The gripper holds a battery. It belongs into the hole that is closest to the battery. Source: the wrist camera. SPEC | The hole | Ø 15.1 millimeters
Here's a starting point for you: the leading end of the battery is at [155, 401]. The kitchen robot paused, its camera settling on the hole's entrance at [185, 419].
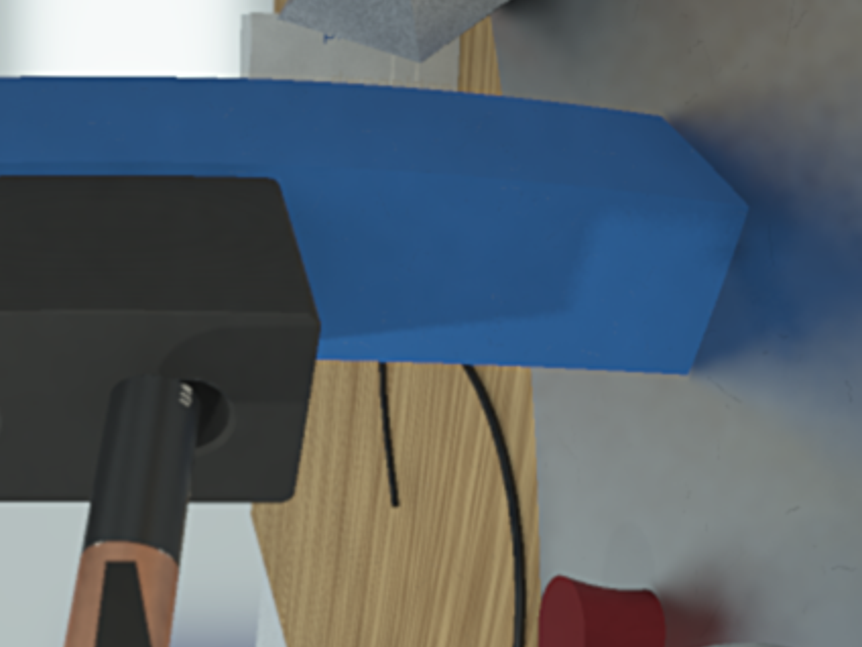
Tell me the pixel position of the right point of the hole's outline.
[230, 416]

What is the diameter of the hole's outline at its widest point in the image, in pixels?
90 px

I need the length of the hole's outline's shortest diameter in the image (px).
70 px

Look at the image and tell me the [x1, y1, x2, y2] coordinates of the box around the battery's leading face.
[110, 372, 200, 428]

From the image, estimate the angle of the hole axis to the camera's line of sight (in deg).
39 degrees

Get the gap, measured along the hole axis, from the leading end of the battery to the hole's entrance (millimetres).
6.6 mm

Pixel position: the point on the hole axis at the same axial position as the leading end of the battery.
[187, 445]

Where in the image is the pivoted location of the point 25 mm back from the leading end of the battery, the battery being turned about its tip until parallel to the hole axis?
[161, 512]

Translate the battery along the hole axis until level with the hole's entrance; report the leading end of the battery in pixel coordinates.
[153, 376]

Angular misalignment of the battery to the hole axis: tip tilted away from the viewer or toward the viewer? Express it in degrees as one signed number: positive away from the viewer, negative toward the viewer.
-15

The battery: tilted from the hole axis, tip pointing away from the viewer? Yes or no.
No

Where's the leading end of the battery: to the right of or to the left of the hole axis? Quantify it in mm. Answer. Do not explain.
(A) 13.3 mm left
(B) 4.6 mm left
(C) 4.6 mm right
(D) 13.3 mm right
B

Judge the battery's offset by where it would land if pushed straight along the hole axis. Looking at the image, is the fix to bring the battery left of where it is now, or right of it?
The fix is to bring it right.

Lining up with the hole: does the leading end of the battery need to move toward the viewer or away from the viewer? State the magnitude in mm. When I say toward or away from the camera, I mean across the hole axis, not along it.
Away, 9.4 mm

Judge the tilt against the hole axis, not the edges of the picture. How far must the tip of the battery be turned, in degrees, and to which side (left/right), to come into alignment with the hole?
10 degrees, left

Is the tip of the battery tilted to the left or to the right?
The tip is tilted to the right.
